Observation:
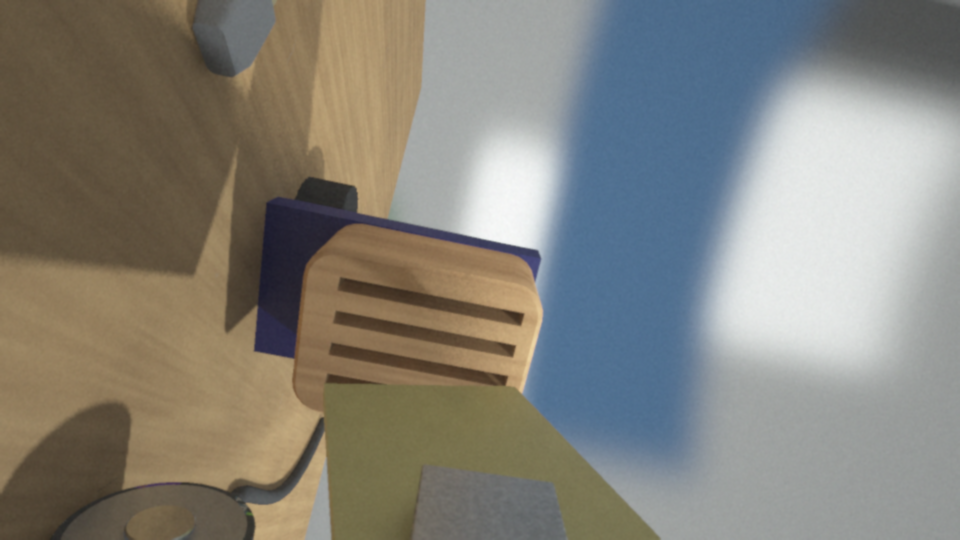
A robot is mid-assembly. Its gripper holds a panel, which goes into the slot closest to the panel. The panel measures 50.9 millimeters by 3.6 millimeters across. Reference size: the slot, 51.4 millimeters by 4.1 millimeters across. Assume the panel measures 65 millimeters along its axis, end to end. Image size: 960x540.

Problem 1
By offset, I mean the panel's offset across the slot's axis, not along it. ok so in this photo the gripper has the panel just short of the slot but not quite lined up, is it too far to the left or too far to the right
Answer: too far to the right
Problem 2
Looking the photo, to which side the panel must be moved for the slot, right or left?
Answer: Left
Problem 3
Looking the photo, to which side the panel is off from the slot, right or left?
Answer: Right
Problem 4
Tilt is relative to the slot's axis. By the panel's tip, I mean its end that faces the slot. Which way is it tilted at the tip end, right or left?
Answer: left
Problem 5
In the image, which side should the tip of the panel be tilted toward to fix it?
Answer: Right
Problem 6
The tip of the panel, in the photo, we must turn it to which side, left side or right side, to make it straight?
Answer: right
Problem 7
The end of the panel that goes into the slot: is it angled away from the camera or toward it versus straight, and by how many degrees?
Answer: Away from the camera, 12°
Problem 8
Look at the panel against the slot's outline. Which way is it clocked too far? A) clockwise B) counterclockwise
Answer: B
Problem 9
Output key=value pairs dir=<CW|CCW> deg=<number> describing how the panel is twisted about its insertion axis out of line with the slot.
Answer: dir=CCW deg=3
